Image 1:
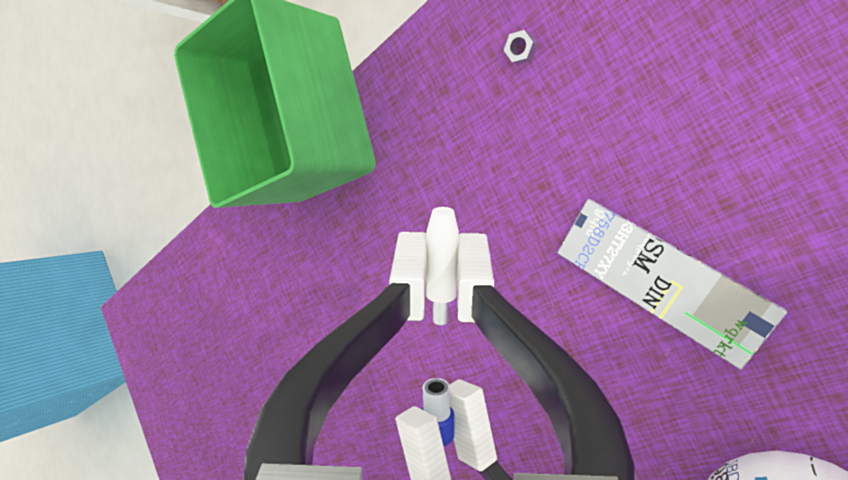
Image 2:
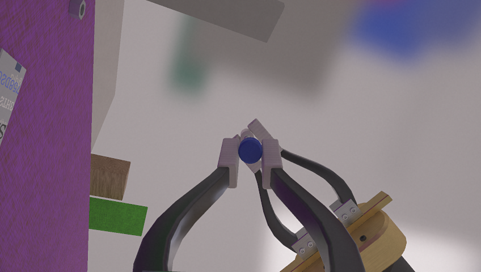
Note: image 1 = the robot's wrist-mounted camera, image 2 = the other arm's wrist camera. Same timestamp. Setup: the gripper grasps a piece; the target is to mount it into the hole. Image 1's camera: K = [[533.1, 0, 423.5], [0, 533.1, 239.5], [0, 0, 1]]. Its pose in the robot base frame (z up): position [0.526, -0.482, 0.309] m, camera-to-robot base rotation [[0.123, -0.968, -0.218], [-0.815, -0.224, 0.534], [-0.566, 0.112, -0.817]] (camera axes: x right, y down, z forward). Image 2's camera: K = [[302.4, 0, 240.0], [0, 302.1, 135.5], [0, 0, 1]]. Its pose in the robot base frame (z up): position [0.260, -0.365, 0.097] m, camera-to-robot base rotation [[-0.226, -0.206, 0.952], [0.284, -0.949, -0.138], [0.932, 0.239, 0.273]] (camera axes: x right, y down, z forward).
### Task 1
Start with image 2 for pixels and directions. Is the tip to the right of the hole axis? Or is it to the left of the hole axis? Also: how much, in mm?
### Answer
left, 2.2 mm
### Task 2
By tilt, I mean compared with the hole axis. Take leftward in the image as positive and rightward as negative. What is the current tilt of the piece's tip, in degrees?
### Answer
-2°
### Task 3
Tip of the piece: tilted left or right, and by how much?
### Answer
Right by 2°
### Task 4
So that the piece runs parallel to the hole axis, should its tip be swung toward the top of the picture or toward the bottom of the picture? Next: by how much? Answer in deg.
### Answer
down, 1°
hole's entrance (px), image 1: (436, 387)
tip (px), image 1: (440, 322)
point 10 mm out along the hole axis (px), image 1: (435, 365)
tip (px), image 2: (247, 139)
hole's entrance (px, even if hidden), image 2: (250, 144)
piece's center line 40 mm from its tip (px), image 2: (246, 133)
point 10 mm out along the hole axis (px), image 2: (250, 142)
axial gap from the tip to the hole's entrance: 27.9 mm
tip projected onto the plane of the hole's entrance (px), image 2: (246, 146)
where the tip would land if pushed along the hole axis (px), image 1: (442, 386)
